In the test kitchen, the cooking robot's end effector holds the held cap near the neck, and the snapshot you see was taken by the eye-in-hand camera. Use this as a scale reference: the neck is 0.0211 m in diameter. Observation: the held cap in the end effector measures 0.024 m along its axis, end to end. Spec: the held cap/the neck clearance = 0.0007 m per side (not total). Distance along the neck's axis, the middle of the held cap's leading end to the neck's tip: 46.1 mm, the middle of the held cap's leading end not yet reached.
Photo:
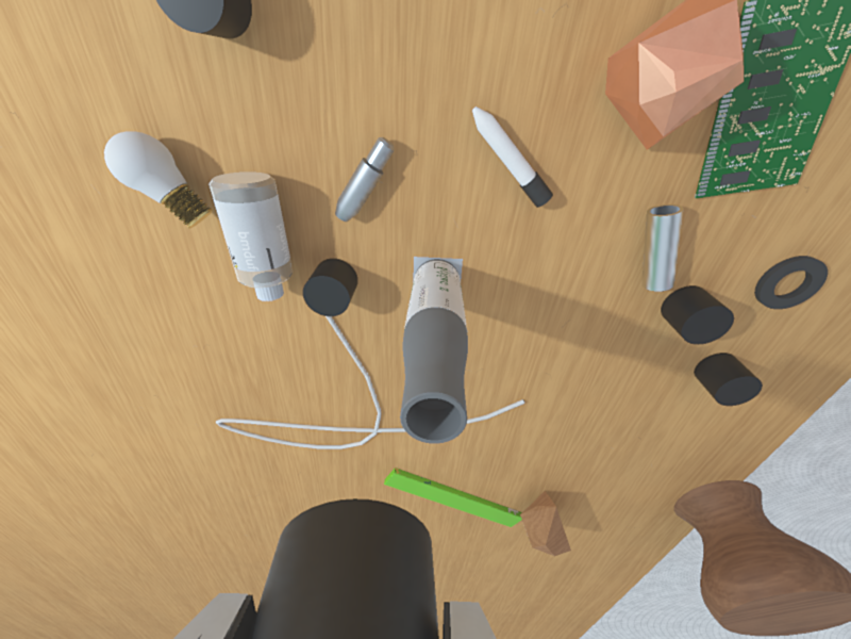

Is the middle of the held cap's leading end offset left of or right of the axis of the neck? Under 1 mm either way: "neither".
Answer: Left
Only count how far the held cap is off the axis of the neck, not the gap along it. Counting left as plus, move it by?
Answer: -14 mm
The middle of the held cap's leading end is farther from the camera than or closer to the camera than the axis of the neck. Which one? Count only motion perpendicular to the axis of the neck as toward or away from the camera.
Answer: Closer
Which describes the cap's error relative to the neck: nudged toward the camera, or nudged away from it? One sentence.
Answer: It's nudged toward the camera.
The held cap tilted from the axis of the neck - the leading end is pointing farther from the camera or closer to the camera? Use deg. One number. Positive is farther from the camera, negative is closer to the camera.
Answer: 1
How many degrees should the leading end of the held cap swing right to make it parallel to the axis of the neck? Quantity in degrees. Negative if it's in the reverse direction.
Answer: 6
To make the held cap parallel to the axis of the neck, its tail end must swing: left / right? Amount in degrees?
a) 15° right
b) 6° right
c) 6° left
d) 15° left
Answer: c
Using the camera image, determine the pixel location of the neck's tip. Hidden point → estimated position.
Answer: [433, 420]
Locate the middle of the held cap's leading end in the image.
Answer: [356, 548]
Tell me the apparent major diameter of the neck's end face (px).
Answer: 64 px
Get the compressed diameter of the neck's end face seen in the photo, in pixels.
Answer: 49 px
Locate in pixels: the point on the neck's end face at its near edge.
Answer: [437, 394]
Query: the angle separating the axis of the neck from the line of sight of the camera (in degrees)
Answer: 43°
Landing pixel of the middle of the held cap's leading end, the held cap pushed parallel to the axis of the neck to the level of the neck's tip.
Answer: [389, 389]
